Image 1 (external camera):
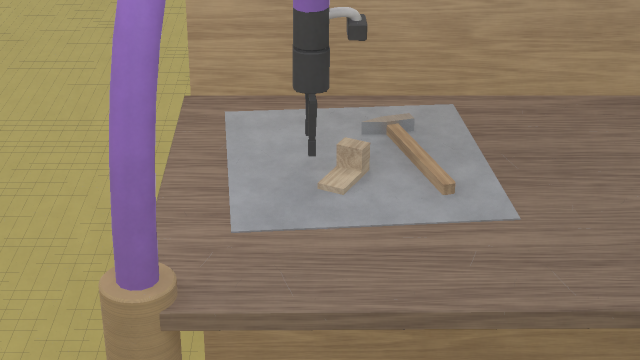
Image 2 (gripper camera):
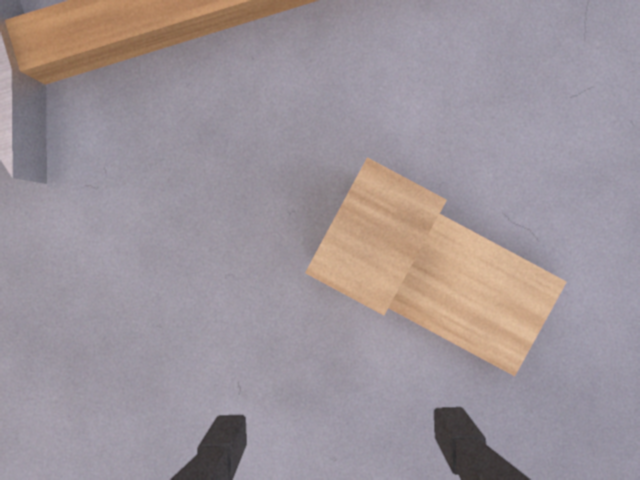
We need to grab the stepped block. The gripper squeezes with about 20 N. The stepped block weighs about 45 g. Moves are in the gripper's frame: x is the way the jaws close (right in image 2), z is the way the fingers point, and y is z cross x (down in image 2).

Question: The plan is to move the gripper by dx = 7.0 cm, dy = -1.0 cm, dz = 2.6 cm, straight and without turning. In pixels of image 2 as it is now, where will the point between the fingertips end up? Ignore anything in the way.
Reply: (525, 367)

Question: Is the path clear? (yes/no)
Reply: yes
